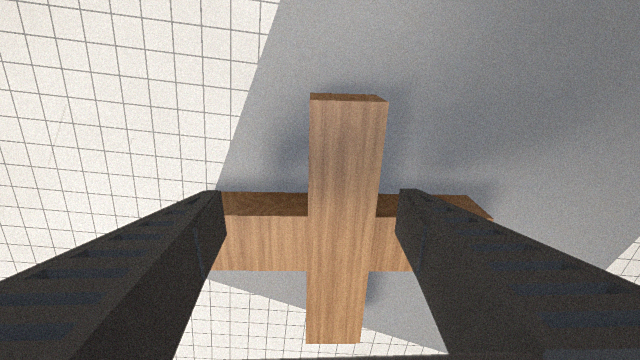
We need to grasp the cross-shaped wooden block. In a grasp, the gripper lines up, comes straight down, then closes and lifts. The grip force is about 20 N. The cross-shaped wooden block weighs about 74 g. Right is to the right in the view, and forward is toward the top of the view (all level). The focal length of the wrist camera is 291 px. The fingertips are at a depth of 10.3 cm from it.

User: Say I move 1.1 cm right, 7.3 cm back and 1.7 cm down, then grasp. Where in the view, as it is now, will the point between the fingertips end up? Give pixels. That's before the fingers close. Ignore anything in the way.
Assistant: (334, 321)

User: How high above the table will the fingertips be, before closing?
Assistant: 1.4 cm

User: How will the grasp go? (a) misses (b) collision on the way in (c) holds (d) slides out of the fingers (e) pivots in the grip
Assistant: c

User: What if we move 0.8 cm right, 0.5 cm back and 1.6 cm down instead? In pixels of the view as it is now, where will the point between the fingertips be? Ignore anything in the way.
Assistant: (330, 204)
